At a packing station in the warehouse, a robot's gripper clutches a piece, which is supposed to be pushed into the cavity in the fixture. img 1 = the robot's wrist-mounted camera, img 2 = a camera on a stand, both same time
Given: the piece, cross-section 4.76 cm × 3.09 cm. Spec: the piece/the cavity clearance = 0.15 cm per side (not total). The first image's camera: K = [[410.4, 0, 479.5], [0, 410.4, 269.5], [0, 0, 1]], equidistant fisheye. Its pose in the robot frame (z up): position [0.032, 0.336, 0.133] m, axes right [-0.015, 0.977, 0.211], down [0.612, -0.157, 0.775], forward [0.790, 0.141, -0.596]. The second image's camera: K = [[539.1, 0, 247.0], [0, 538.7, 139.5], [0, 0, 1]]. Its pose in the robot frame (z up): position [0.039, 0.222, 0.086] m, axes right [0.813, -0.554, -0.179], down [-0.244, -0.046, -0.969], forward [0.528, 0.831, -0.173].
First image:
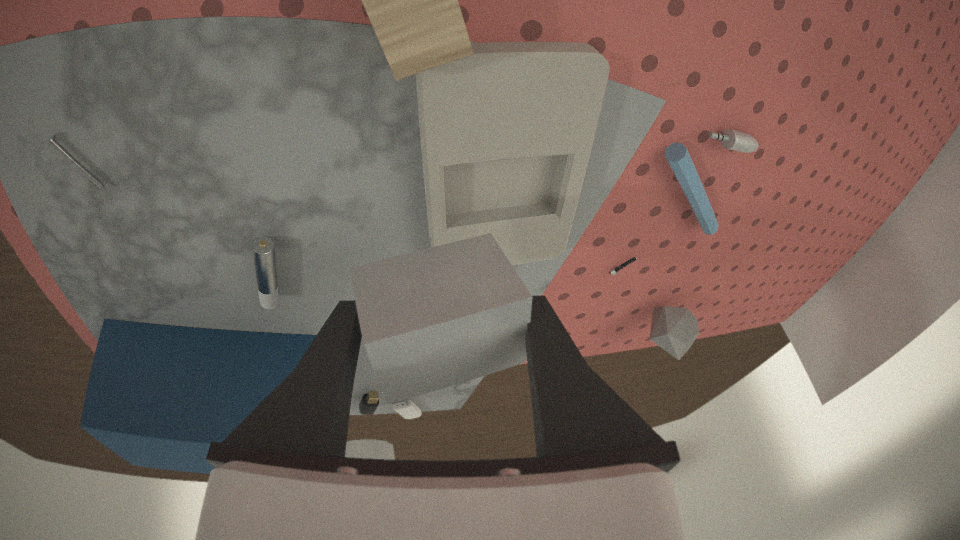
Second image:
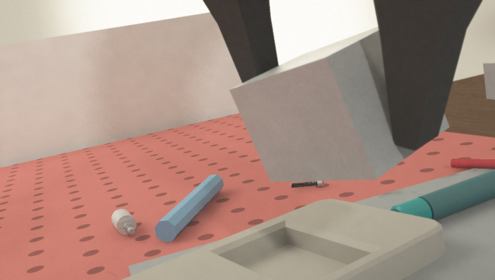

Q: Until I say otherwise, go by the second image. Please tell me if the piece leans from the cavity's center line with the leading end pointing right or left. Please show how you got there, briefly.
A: Leading end at (352, 156)
30 mm back along its center line: (313, 63)
If it were straight, that would be at (337, 56)
The difference has a component of 24.9 px left
At about 3.53 px/mm, that's 24.9 / 3.53 = 7.1 mm
Its back end leans asin(7.1 / 30) = 14° that way, so its leading end points right
Answer: right

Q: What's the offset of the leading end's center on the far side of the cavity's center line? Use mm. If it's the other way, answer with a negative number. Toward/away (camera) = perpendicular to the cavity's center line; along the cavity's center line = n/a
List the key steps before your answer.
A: The second image: leading end at (352, 156), cavity at (289, 249)
The first image: leading end at (426, 284), cavity at (506, 195)
Let g be the gap along the axis, d the offset away from the second image's camera, and s the offset to the right in the second image
s ≈ 25.1 mm
In the second image it looks 23.5 mm out along the axis: 0.93 g + 0.37 d - 0.03 s = 23.5
In the first image it looks -36.5 mm across the axis (right is positive): 0.53 d - 0.85 s = -36.5
Solving: g = 37.5 mm, d = -28.6 mm
Answer: -28.6
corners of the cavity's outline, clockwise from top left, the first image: (444, 169), (569, 157), (556, 216), (447, 231)
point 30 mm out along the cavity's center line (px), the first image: (527, 248)
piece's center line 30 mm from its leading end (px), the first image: (452, 349)
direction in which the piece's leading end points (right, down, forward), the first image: [-0.34, -0.61, 0.71]
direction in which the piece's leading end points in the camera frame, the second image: [0.41, 0.90, 0.15]
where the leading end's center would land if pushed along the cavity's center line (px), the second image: (370, 274)
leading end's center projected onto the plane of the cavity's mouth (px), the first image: (415, 210)
